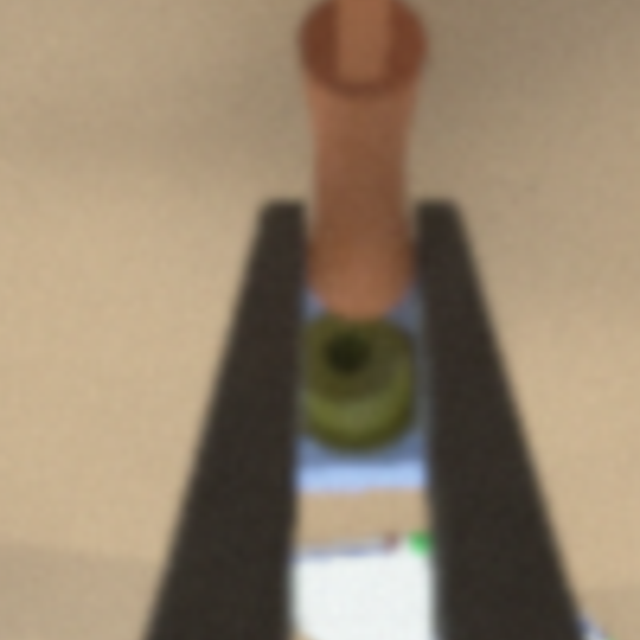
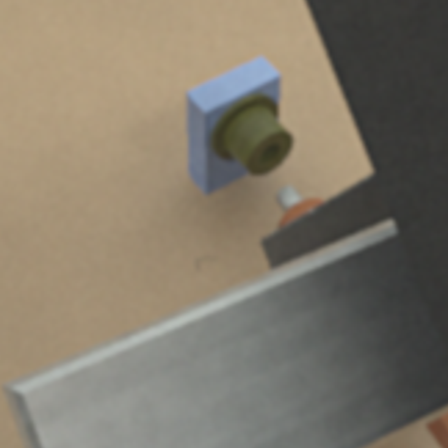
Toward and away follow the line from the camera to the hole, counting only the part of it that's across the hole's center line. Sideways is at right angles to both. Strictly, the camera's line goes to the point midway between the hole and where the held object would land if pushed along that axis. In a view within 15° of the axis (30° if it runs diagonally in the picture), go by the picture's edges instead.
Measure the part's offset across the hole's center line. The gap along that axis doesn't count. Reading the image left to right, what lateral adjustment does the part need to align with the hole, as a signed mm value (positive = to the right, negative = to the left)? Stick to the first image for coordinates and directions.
-2.4 mm
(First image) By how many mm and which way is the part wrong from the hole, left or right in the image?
2.4 mm right
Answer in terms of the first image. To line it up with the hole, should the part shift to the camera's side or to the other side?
the camera's side
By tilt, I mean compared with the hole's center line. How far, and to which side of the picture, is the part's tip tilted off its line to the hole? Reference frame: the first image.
7° to the left
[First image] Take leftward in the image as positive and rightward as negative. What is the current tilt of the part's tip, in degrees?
7°
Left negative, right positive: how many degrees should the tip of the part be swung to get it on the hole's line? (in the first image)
7°
